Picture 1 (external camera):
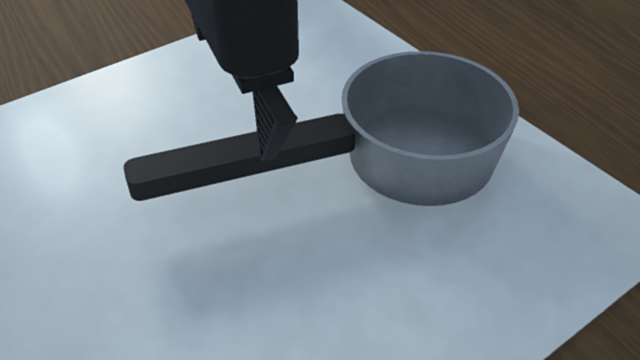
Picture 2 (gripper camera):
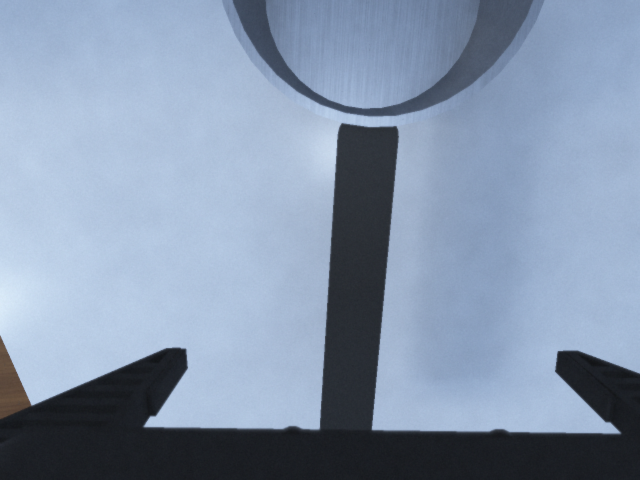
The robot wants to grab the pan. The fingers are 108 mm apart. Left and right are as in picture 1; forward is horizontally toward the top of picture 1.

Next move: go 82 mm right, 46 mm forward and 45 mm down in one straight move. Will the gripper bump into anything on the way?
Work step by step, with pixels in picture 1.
Path of the gripper's tip: (232, 90) to (374, 104)
Height above the table: 84 mm to 39 mm
After 92 mm, a finger hits the pan at (405, 153).
Answer: Yes.
